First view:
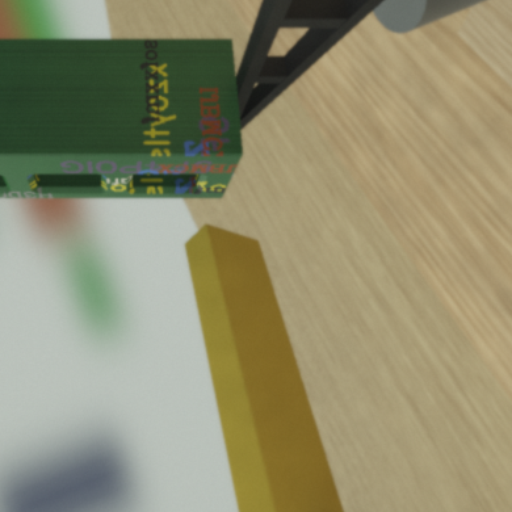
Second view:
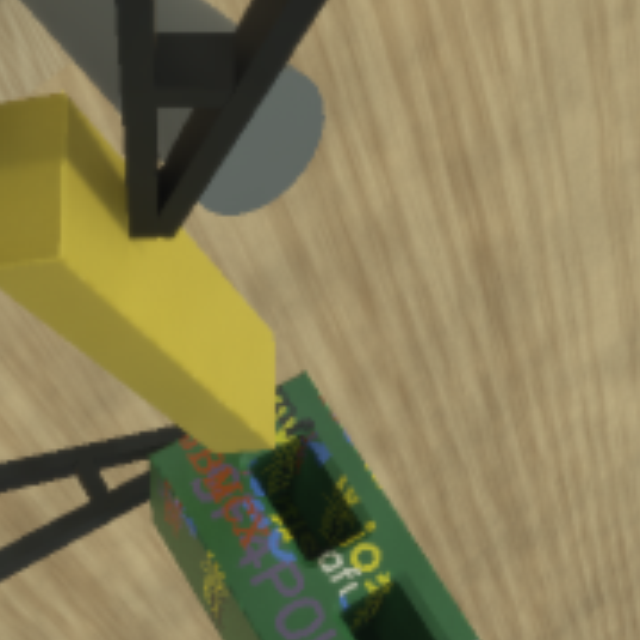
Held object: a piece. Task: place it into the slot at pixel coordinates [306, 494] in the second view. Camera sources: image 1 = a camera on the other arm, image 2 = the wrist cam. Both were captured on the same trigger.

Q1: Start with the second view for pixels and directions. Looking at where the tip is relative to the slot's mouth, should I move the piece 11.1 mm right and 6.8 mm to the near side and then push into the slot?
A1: Not yet. Swing the piece's back end 17 deg right and 9 deg to the far side, pivoting on its tip. Turn it 31 deg counterclockwise, as seen from its back end. Then make that move, and guide it straight in.
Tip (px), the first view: (221, 241)
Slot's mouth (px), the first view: (165, 184)
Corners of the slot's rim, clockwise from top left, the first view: (132, 176), (201, 176), (196, 191), (131, 191)
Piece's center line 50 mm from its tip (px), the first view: (279, 466)
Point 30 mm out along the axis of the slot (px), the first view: (169, 301)
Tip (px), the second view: (243, 393)
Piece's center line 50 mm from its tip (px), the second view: (108, 264)
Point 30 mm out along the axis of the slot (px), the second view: (326, 419)
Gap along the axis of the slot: 16.6 mm
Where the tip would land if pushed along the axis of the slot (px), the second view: (238, 435)
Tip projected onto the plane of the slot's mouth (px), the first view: (216, 178)
